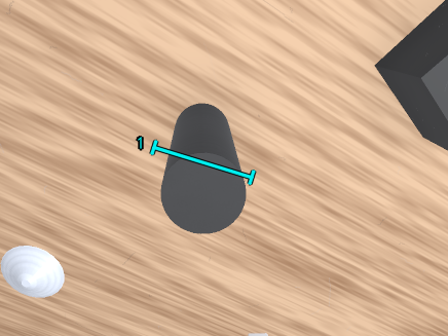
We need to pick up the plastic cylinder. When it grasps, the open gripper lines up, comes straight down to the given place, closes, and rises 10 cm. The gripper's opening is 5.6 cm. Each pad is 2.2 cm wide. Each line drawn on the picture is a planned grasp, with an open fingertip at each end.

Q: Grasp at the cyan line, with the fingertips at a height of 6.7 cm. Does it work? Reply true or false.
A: true
